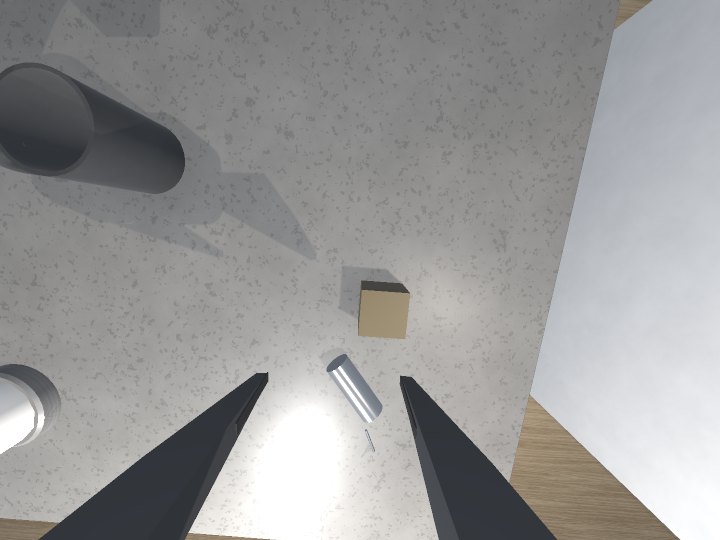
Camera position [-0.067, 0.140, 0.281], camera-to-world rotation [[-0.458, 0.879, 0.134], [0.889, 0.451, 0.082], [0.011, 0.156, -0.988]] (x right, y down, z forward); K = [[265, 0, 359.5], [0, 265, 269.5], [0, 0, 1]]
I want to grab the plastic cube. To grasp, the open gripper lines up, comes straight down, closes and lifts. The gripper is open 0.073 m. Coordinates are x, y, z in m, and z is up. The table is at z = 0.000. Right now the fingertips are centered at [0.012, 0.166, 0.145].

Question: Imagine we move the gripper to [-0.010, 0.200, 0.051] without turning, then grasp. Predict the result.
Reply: The fingers miss it, and close on air.

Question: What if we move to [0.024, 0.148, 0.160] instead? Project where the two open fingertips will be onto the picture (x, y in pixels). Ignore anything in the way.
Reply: [216, 397] and [362, 400]

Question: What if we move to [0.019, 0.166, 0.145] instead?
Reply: [263, 387] and [393, 390]

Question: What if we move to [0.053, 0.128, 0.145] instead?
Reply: [175, 408] and [305, 411]

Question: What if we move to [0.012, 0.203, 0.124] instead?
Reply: [332, 383] and [445, 385]

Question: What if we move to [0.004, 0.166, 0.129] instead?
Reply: [282, 351] and [401, 354]

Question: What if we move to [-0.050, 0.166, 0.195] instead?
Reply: [294, 307] and [510, 313]

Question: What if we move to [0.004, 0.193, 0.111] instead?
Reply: [326, 356] and [432, 359]
